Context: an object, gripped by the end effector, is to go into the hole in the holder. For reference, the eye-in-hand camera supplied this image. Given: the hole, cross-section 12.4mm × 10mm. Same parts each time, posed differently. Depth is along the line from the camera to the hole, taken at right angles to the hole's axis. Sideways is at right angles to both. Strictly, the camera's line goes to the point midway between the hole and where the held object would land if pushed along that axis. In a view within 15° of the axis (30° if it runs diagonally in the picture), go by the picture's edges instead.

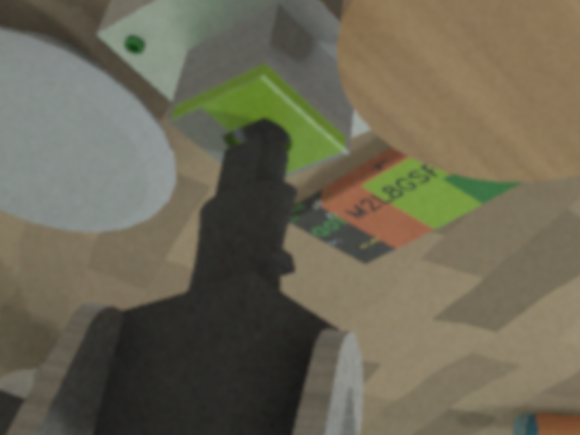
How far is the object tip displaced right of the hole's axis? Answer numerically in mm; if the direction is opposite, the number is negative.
+0.4

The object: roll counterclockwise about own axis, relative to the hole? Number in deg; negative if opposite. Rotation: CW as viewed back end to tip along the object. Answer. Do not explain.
0

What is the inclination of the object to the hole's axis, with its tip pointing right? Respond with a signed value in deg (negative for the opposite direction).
0
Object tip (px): (256, 151)
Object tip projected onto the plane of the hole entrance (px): (259, 138)

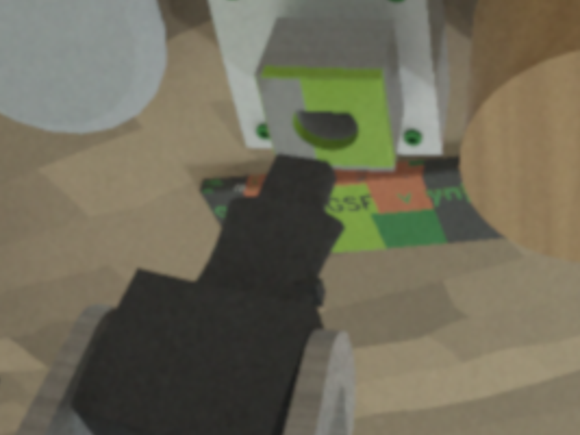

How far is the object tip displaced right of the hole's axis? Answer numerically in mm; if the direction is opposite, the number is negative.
-1.3

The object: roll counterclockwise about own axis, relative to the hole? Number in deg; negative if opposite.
0

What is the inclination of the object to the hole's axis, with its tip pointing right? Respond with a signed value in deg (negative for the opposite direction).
+7

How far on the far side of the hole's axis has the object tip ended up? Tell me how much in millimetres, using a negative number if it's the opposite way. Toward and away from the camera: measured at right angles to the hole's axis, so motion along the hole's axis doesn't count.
-1.0
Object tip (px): (305, 169)
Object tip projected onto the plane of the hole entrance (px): (319, 120)

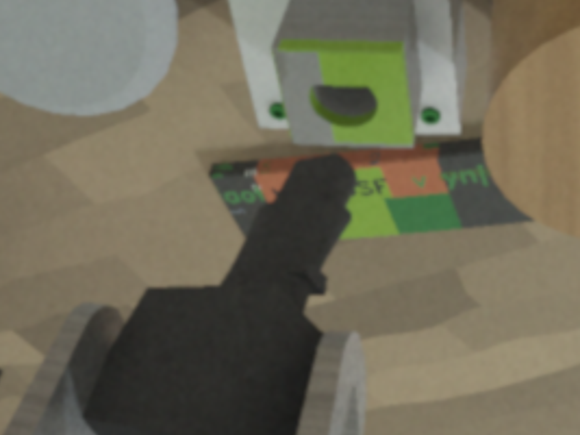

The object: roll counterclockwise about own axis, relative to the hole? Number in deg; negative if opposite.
+27

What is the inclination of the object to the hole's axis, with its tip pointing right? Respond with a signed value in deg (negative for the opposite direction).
+11

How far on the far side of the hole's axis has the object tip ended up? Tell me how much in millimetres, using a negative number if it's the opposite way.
+3.9
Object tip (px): (327, 168)
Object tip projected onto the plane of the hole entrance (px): (340, 117)

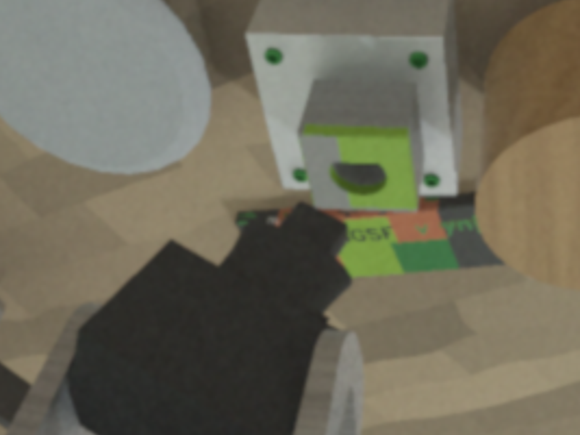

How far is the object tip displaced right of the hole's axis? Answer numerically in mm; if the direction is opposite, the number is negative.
-5.0

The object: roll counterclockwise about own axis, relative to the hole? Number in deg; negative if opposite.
-22

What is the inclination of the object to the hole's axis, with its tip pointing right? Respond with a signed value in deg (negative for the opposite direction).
+14

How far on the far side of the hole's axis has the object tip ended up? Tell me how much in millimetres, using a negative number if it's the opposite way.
-14.3
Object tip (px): (320, 225)
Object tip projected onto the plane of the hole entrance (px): (345, 122)

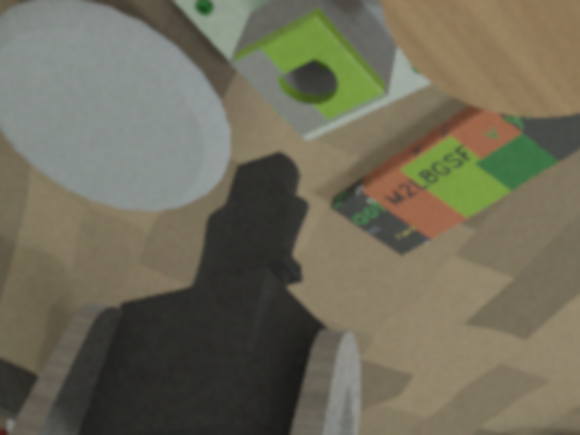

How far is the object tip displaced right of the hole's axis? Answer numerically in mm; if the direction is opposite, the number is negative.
-2.1

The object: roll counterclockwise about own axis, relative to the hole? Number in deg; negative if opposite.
-7

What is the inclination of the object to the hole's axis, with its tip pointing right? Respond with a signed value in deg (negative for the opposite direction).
-1

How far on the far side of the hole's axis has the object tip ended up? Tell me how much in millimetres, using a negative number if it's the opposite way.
-2.0
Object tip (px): (269, 169)
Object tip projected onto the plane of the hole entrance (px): (299, 70)

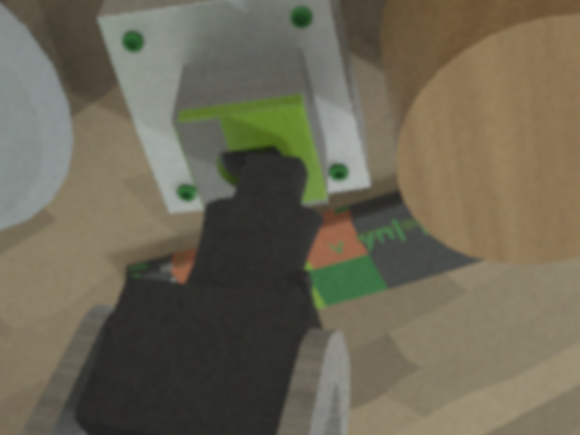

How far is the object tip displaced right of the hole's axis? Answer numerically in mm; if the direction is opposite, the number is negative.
+4.5

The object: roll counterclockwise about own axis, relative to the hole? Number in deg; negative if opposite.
-3

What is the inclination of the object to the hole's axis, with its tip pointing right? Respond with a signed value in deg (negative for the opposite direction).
+11

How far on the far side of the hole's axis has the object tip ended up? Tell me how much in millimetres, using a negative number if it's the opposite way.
-1.2
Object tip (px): (277, 167)
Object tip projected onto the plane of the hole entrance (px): (277, 162)
